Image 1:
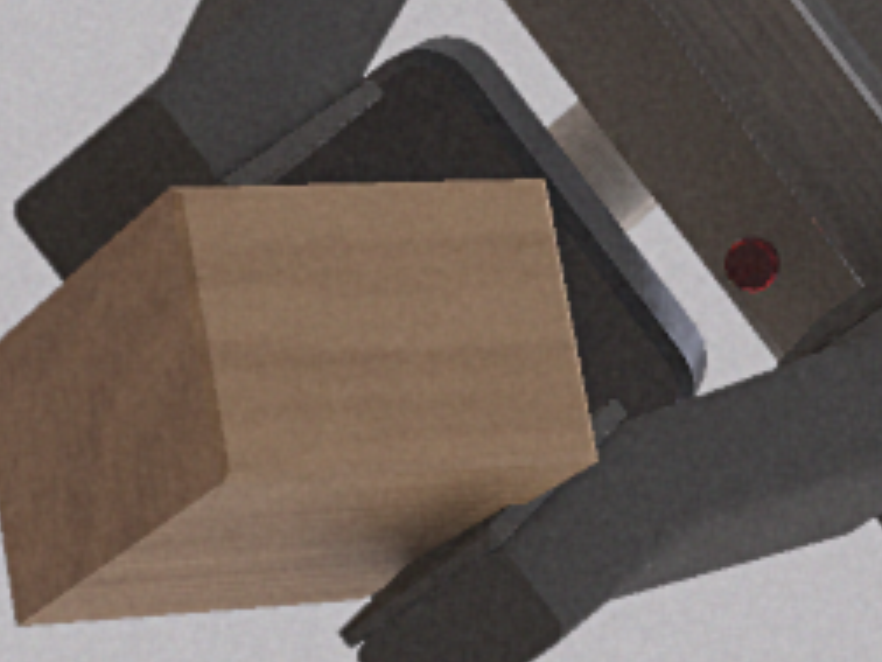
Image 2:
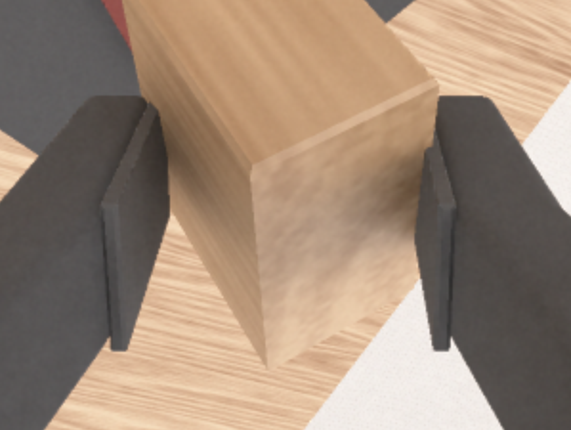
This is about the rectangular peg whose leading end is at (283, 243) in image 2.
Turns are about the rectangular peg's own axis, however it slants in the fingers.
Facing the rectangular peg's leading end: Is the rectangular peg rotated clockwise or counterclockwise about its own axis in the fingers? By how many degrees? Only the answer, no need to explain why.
31° clockwise
